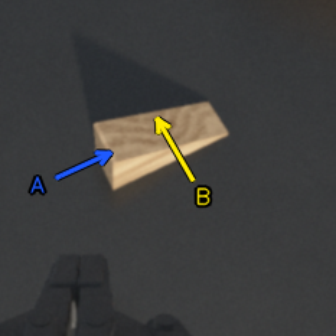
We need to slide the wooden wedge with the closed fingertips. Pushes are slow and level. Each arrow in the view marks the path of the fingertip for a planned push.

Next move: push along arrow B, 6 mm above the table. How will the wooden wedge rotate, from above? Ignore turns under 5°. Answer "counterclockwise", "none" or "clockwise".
counterclockwise

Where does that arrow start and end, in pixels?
From (192, 179) to (157, 119)
